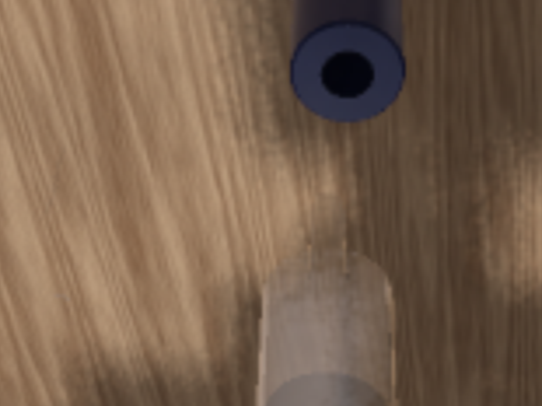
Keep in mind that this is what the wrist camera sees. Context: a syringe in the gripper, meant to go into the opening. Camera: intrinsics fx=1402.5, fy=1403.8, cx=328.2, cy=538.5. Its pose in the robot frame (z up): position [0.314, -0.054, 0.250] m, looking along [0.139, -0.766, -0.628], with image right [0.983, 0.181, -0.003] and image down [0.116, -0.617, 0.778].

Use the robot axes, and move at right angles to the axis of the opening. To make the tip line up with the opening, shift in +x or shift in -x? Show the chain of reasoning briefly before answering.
Move right ≈ 2.0 mm, along [0.98, 0.19, 0.00]
Move away from the camera ≈ -5.0 mm, along [0.19, -0.98, 0.00]
x: 2.0 × 0.98 + -5.0 × 0.19 = 1.0 mm
Answer: +x

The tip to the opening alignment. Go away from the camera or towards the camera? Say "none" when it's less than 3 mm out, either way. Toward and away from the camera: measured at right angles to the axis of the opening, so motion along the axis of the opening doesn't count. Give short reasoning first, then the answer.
Tip at (328, 205), opening at (347, 74)
Gap along the axis ≈ 15.1 mm
Pushed straight in, it lands at (328, 116)
Its miss has a component of 41.6 px away from the camera
Scale that way ≈ 8.28 px/mm
Offset = 41.6 / 8.28 = 5.0 mm
Answer: towards

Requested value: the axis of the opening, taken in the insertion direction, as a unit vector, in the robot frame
[0.00, 0.00, -1.00]

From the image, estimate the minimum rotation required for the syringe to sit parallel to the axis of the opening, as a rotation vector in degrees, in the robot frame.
[0, 0, 0]

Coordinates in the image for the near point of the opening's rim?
(347, 50)

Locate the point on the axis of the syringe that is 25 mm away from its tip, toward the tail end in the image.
(326, 381)

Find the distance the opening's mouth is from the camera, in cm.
15.4 cm

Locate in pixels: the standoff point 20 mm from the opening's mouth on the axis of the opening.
(348, 194)

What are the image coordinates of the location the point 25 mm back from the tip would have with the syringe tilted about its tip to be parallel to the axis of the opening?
(327, 382)

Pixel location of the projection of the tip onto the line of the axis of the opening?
(348, 163)
